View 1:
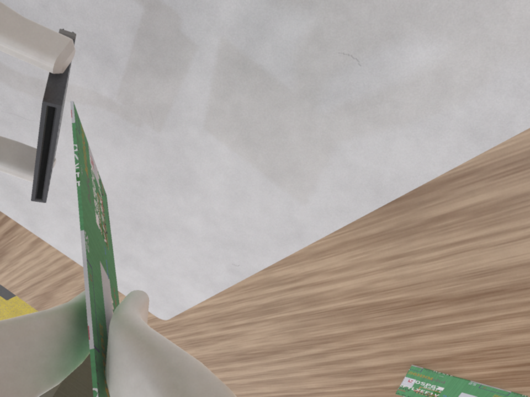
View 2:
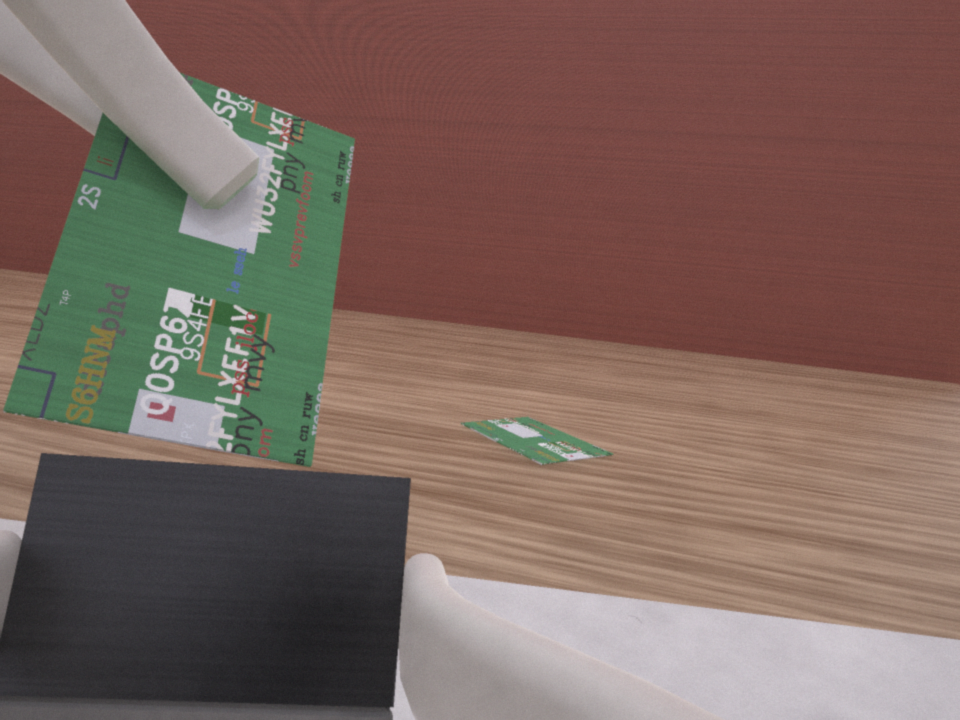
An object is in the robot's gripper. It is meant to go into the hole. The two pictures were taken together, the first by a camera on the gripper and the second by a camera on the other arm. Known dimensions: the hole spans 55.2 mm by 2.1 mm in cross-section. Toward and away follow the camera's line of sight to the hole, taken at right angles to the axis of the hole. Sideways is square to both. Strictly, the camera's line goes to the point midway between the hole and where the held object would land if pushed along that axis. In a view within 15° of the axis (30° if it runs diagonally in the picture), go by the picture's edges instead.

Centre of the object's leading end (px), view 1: (91, 155)
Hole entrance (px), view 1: (44, 159)
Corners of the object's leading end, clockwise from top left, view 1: (71, 104), (74, 103), (106, 193), (103, 193)
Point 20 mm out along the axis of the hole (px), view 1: (35, 204)
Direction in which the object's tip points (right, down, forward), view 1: [-0.28, -0.84, 0.47]
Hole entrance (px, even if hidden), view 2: (233, 468)
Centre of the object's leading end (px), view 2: (169, 441)
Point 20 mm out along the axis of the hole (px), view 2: (250, 354)
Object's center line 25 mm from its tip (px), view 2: (195, 323)
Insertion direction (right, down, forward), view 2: [-0.05, 0.96, -0.29]
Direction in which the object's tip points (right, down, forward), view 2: [-0.03, 0.89, -0.45]
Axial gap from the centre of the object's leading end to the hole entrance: 6.0 mm
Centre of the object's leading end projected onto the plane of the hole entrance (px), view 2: (163, 474)
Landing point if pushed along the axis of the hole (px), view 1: (92, 142)

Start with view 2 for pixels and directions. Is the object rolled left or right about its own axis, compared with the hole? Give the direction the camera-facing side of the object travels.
Right

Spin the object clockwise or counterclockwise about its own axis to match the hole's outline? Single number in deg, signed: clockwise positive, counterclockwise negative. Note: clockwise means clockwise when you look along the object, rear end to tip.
20

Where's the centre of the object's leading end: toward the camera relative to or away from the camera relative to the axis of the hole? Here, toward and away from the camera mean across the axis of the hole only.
Away

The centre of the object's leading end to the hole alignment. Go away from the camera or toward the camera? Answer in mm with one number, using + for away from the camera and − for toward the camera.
-17.5

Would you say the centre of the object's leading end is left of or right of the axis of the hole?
Left

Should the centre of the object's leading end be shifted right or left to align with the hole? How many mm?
Right, 11.2 mm

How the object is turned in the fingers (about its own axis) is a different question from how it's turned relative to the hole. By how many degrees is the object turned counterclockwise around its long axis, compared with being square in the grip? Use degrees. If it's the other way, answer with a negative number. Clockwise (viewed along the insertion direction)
1

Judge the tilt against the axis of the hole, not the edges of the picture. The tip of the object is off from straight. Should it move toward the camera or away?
away

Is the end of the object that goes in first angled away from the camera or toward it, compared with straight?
toward

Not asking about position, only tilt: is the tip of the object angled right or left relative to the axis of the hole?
Left

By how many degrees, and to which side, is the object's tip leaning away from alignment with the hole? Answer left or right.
2 degrees, left
